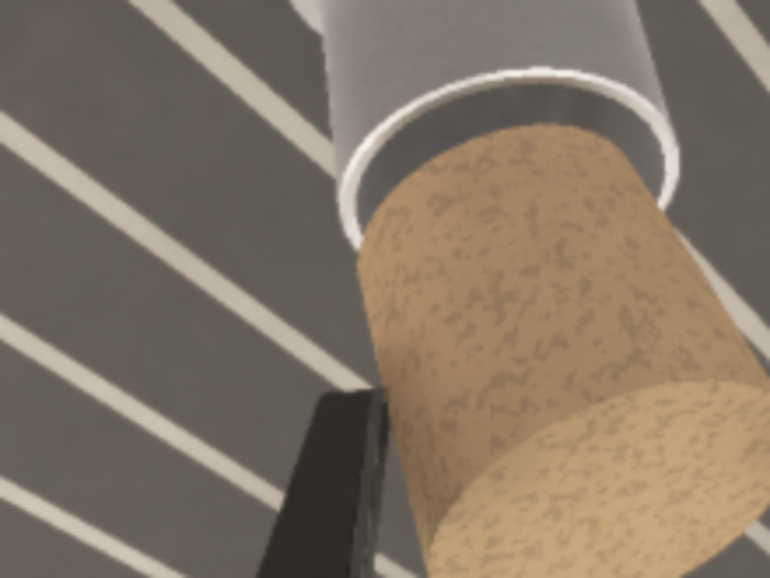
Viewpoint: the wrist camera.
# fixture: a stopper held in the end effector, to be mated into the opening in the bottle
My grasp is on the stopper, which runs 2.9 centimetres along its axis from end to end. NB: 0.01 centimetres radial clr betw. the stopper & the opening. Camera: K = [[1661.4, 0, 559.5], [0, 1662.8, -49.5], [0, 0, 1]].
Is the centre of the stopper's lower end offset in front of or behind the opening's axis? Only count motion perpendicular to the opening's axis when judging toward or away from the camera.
In front
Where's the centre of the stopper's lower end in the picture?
(500, 231)
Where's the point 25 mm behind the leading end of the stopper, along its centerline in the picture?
(600, 467)
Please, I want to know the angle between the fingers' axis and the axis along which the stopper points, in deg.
23°
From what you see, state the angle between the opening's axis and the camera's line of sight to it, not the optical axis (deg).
51°
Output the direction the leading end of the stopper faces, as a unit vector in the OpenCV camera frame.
[-0.34, -0.62, 0.71]
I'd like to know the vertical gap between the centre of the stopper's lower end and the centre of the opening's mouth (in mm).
5.1 mm
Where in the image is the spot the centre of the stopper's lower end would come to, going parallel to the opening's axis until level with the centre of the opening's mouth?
(492, 187)
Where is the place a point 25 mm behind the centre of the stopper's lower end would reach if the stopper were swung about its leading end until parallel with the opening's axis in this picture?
(546, 482)
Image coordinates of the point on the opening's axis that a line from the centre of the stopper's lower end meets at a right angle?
(521, 237)
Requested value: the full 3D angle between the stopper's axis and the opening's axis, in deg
10°
